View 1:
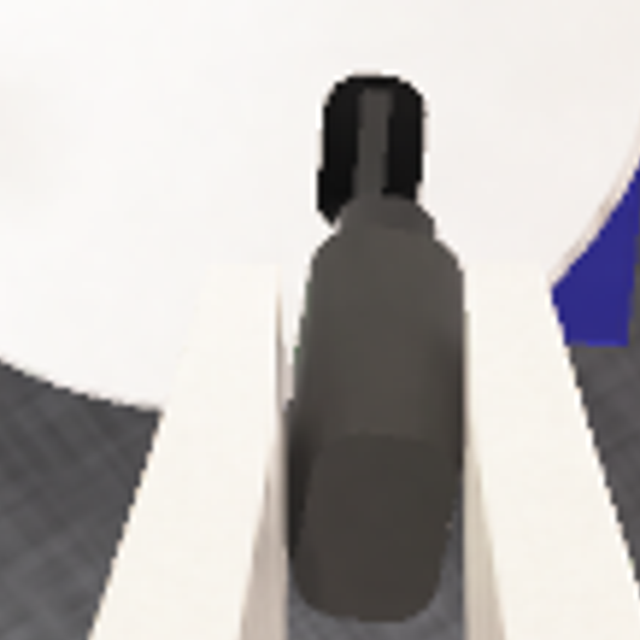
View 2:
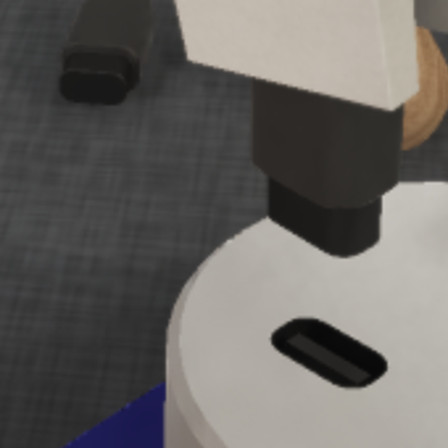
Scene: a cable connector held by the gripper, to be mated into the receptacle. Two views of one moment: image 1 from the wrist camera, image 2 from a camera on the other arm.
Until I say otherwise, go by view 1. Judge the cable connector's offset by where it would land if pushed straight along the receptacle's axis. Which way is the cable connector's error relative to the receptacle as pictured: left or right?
Right
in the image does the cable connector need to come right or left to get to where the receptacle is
left
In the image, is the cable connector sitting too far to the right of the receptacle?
Yes
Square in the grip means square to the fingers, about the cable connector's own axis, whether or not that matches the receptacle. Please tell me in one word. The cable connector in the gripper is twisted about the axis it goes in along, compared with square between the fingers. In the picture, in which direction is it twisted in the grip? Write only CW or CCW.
CW
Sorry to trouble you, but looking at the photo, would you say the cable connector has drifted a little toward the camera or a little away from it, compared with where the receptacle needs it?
away
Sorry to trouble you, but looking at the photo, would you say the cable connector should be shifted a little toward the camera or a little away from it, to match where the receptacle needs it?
toward
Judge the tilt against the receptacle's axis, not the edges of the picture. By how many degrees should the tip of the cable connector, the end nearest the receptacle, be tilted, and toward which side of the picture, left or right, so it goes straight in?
2° to the right
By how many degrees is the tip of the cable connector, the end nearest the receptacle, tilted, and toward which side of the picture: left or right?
2° to the left
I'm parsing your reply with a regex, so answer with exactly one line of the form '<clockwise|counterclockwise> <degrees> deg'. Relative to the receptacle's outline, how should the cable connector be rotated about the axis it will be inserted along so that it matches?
counterclockwise 5 deg
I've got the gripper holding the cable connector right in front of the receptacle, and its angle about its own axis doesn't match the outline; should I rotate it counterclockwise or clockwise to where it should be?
Rotate it 5° counterclockwise.
